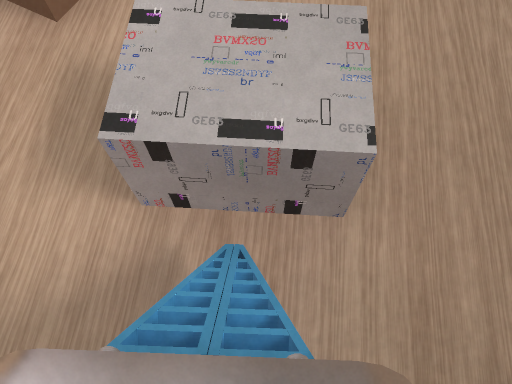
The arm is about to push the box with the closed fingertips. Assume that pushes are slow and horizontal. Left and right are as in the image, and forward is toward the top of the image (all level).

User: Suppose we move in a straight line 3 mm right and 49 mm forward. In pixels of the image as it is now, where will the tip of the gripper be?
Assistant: [244, 143]

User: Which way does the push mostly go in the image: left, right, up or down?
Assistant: up

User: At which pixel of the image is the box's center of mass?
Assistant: [245, 113]

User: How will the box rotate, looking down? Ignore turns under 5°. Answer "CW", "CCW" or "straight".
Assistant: straight
